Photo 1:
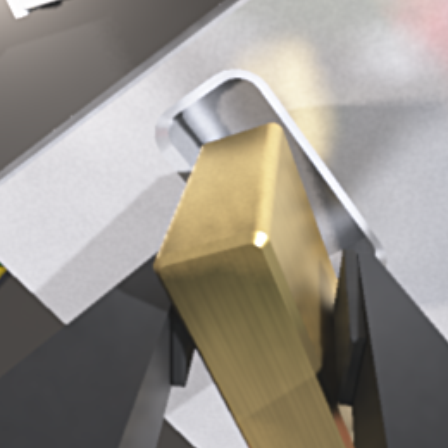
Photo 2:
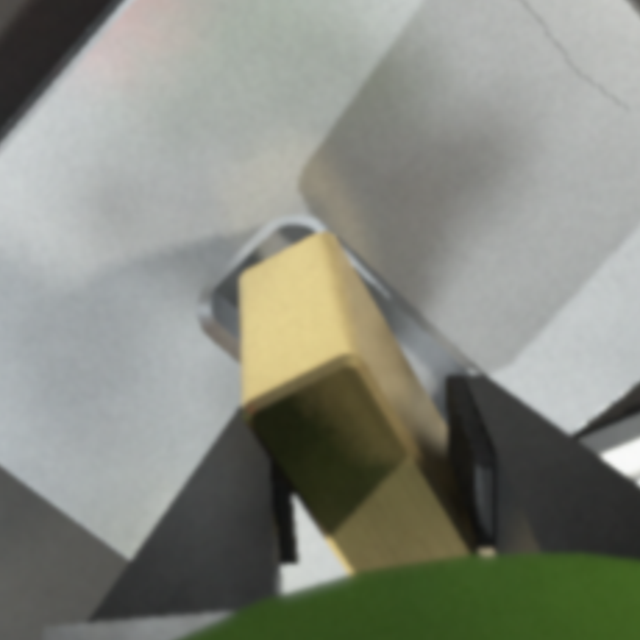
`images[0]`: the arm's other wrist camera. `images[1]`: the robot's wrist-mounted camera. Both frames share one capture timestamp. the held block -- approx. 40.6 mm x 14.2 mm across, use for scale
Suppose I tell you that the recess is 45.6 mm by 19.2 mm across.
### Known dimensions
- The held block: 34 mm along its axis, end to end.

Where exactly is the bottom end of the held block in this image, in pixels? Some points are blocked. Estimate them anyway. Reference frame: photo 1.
[279, 233]
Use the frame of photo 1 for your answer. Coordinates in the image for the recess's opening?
[275, 201]
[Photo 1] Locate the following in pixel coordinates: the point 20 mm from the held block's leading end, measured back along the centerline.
[272, 305]
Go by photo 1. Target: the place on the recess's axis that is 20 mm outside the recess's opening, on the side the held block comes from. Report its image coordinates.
[264, 266]
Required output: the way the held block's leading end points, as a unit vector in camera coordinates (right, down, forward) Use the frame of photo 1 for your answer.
[0.09, -0.49, 0.87]
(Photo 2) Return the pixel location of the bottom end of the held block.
[352, 367]
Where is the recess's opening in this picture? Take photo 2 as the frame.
[359, 365]
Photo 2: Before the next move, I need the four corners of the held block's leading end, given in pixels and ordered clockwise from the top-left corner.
[243, 277], [326, 232], [454, 451], [376, 486]
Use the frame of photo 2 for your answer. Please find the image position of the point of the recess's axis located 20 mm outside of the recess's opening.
[379, 439]
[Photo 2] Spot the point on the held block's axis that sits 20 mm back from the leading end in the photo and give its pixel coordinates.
[369, 448]
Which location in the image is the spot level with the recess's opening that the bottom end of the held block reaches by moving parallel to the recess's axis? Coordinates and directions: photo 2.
[347, 348]
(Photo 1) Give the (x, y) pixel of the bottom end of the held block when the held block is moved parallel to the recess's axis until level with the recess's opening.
[281, 216]
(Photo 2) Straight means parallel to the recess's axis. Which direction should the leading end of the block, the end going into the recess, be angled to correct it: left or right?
left
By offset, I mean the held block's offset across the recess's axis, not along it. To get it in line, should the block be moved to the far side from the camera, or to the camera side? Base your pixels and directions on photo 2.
To the far side from the camera, 3 mm.
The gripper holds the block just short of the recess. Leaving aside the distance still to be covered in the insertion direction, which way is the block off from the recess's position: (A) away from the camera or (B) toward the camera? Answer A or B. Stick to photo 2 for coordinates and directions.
B
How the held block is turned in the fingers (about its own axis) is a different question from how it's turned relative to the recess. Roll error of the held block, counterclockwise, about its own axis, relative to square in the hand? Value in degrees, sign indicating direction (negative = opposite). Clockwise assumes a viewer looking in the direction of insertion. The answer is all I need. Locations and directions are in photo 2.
24
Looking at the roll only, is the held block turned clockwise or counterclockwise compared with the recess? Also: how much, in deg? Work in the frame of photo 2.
16° clockwise
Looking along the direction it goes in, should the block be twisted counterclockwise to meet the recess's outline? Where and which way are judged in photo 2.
Yes.
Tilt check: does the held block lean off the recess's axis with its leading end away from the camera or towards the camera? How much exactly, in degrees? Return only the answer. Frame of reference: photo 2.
1° towards
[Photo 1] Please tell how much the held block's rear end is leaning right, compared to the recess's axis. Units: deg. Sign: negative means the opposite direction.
1
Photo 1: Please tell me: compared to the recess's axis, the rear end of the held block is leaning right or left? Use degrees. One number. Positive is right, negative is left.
1
